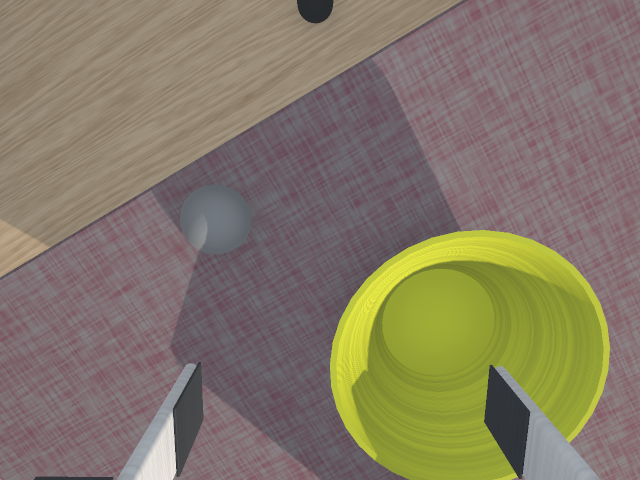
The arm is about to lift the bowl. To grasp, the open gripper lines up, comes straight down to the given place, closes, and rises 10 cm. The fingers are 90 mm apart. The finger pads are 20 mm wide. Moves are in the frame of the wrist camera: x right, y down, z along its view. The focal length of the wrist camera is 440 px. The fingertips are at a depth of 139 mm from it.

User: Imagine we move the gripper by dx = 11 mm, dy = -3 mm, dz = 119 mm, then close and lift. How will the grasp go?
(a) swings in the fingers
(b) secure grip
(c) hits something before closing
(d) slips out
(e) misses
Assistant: a
